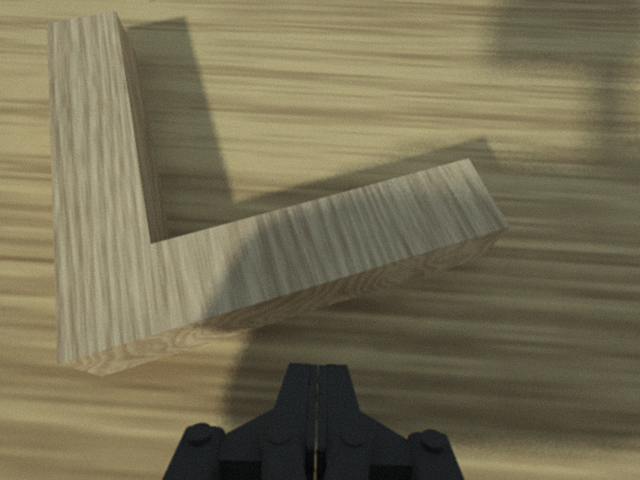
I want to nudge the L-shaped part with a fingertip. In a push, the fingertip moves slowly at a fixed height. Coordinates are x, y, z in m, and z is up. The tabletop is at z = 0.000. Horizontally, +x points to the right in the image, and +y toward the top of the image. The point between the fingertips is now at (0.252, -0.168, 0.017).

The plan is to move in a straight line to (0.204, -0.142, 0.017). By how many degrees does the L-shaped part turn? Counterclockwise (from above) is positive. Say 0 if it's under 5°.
-11

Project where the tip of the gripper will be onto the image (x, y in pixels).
(151, 292)
